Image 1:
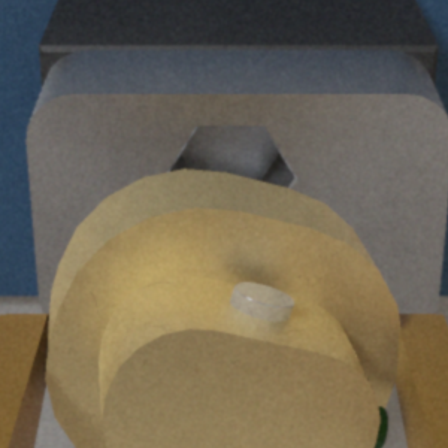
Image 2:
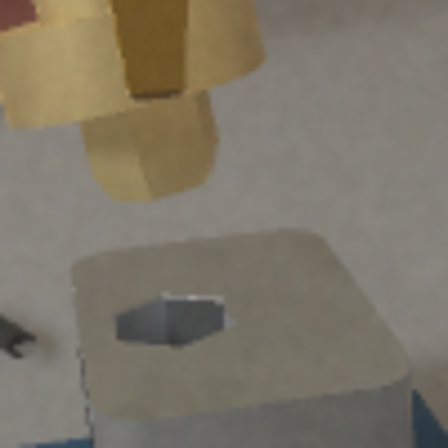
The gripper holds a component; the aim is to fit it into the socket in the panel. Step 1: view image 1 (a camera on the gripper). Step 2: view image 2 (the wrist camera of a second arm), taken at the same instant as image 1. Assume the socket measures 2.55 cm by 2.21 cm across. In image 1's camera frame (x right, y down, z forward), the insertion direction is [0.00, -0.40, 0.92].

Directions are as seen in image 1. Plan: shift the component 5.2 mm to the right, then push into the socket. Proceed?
No. Swing the component's back end 7 degrees to the left and 8 degrees away from the viewer, pivoting on its tip. Roll it 18 degrees anticlockwise, as seen from its back end. Then make that move, and guide it straight in.
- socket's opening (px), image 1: (230, 178)
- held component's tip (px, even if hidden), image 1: (201, 261)
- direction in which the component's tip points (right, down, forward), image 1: [-0.13, -0.27, 0.95]
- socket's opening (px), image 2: (172, 319)
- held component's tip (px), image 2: (164, 187)
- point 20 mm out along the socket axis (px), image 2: (162, 223)
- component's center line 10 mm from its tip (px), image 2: (151, 134)
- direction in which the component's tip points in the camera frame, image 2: [0.23, 0.93, 0.30]
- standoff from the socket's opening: 28.5 mm
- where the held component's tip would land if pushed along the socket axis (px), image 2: (177, 329)
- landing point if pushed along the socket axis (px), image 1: (203, 180)
